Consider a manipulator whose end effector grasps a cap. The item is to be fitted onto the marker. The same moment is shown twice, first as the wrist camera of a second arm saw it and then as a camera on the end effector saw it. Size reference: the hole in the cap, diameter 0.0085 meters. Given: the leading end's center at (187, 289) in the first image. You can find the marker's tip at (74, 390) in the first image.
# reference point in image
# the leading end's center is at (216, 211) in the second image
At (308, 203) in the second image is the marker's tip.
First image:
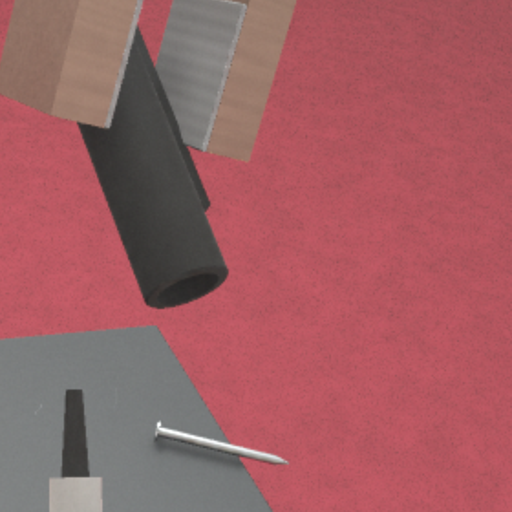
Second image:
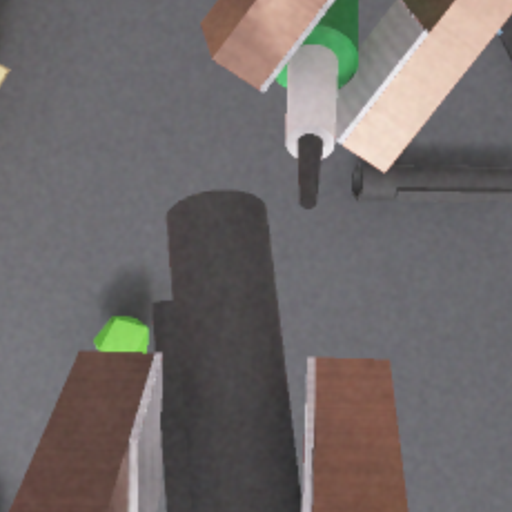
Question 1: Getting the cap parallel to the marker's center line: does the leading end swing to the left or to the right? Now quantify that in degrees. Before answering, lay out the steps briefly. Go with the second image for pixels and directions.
Leading end at (216, 211)
30 mm back along its center line: (242, 472)
If it were straight, that would be at (192, 433)
The difference has a component of 50.4 px to the right
At about 10.03 px/mm, that's 50.4 / 10.03 = 5.0 mm
Its back end leans asin(5.0 / 30) = 10° that way, so its leading end points to the left
Answer: Right, 10°
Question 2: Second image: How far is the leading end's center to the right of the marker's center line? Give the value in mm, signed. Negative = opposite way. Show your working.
Leading end at (216, 211), marker at (308, 203)
Gap along the axis ≈ 12.3 mm
Pushed straight on, it lands at (224, 138)
Its miss has a component of 88.2 px to the left
Scale that way ≈ 8.11 px/mm
Offset = 88.2 / 8.11 = 10.9 mm
Answer: -10.9
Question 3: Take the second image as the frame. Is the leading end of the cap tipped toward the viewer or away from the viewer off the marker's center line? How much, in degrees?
Toward, 18°
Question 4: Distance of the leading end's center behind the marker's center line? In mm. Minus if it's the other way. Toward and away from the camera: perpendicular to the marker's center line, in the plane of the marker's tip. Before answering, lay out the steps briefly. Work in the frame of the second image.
The second image: leading end at (216, 211), marker at (308, 203)
The first image: leading end at (187, 289), marker at (74, 390)
Let g be the gap along the axis, d the offset away from the second image's camera, and s the offset to the right in the second image
s ≈ -10.9 mm
In the second image it looks 1.3 mm out along the axis: 0.71 g + 0.7 d + 0.03 s = 1.3
In the first image it looks 12.6 mm out along the axis: 1.0 g - 0.09 d + 0.05 s = 12.6
Solving: g = 12.2 mm, d = -10.1 mm
Answer: -10.1
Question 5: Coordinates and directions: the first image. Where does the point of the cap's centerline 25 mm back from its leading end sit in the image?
(123, 124)
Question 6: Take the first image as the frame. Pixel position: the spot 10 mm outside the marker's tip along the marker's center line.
(72, 312)
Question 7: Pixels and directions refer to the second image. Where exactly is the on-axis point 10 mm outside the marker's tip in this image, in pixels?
(306, 262)
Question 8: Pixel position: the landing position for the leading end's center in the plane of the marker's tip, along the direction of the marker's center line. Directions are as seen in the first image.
(190, 385)
